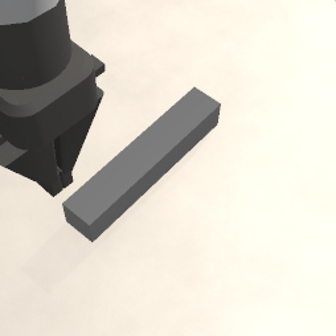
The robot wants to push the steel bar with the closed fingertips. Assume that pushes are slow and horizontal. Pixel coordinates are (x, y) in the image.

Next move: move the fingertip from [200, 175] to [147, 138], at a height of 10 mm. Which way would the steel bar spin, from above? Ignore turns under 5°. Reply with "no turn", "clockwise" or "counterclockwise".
counterclockwise
